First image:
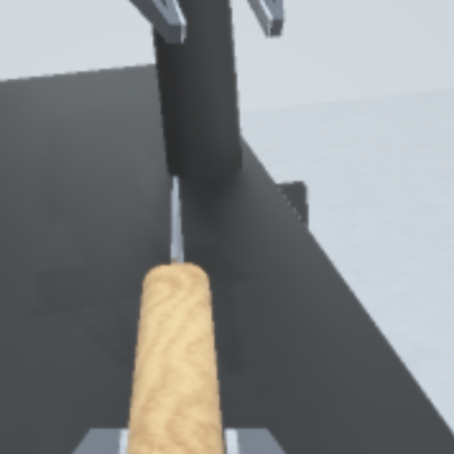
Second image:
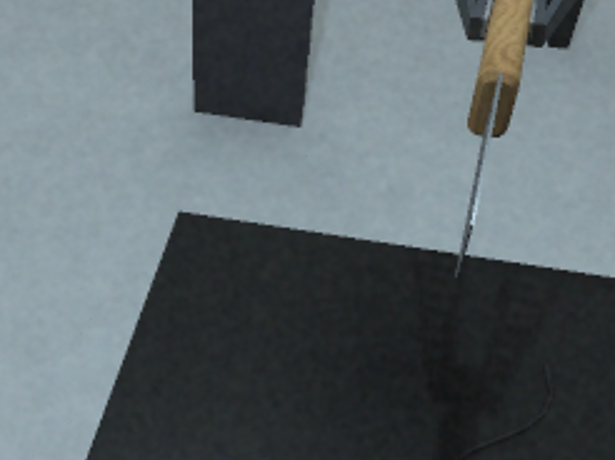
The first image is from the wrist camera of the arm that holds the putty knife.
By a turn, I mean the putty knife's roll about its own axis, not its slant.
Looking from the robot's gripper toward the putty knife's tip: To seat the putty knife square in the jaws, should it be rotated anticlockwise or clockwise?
Clockwise
